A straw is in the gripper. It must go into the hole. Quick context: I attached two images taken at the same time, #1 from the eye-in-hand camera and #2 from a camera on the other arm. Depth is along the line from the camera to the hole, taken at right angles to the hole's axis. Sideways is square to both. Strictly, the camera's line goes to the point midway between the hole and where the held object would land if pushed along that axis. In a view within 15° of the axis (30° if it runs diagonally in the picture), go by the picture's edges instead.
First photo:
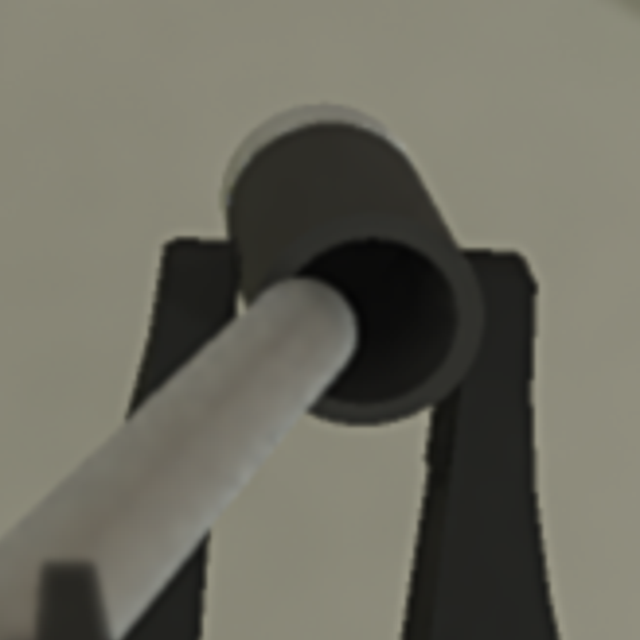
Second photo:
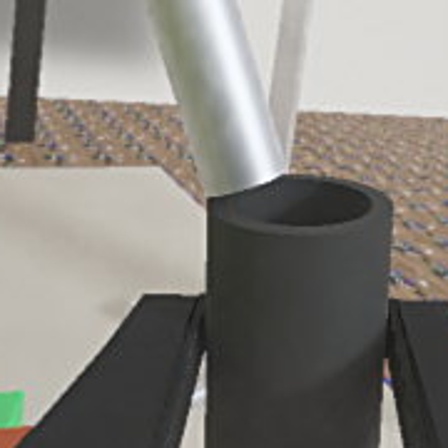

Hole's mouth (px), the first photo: (367,322)
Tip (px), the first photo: (302,330)
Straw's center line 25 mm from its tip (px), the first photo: (234,402)
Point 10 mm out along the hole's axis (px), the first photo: (383,362)
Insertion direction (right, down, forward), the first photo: [0.06, -0.34, 0.94]
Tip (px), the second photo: (246,181)
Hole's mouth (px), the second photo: (300,200)
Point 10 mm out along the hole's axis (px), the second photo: (303,109)
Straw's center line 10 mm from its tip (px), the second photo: (219,92)
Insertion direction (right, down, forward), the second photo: [-0.04, 0.99, 0.15]
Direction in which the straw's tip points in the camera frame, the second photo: [0.28, 0.96, 0.07]
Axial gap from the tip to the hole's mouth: 2.0 mm
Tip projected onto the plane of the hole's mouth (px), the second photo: (246,199)
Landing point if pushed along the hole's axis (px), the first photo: (299,322)

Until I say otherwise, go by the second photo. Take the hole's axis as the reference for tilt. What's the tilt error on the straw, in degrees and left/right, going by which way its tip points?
18.2° right

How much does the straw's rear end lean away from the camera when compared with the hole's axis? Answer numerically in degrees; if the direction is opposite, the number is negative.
+6.4

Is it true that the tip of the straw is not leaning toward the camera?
No
